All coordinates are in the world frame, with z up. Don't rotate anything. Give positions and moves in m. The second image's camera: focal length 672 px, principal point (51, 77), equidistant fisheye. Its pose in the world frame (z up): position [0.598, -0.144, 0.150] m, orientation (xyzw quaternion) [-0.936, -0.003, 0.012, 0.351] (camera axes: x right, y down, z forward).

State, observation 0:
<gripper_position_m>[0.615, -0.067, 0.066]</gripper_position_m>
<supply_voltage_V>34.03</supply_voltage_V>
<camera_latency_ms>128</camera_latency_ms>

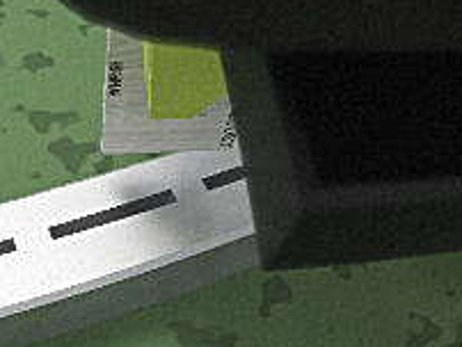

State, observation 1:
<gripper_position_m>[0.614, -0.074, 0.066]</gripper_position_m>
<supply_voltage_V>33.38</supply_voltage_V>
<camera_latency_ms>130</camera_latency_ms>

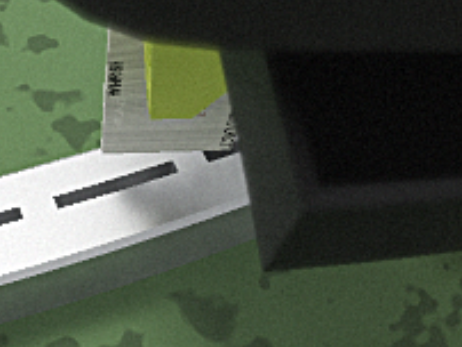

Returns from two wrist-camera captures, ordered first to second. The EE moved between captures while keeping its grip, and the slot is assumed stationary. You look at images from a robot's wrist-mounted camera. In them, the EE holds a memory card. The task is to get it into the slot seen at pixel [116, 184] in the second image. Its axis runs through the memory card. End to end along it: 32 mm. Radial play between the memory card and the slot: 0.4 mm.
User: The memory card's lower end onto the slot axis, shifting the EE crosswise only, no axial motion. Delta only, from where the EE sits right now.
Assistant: [-0.009, -0.002, 0.000]

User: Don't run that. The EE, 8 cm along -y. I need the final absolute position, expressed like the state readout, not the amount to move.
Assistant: [0.614, -0.154, 0.066]
